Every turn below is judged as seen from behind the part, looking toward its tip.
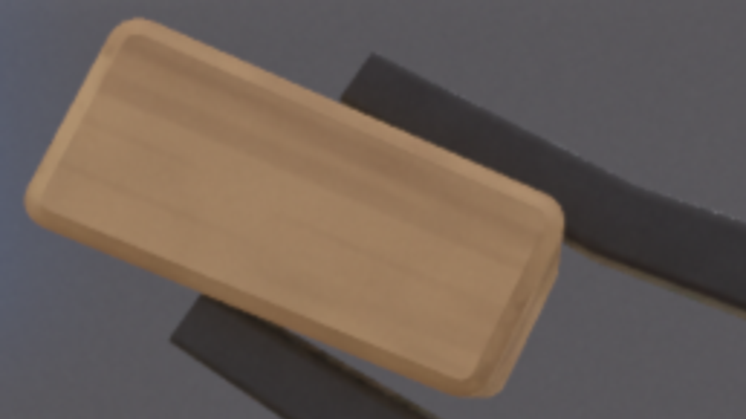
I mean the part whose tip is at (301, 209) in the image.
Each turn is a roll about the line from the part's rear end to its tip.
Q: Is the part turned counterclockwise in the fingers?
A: No
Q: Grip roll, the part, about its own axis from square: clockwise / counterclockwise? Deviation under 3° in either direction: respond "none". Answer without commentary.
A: Clockwise
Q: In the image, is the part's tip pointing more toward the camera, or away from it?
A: Toward
